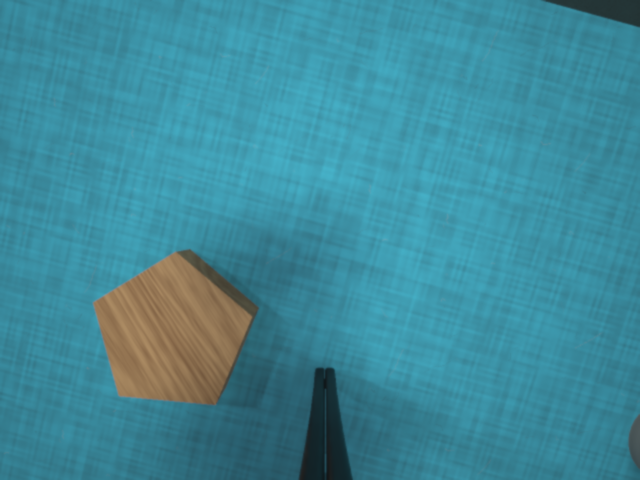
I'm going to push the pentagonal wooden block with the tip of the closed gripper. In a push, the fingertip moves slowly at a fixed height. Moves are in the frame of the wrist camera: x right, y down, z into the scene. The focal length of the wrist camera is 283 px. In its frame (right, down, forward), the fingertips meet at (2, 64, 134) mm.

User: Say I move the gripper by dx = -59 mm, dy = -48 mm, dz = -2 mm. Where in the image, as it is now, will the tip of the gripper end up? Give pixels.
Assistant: (199, 274)

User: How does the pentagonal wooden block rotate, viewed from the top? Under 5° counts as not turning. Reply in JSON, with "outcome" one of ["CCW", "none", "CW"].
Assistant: {"outcome": "CCW"}

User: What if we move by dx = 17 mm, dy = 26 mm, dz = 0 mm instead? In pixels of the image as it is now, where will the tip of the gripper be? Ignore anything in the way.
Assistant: (360, 429)

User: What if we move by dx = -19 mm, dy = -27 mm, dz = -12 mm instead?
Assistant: (281, 325)

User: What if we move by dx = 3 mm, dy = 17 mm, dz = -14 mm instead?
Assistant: (332, 428)

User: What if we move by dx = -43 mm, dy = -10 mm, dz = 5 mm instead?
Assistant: (236, 348)
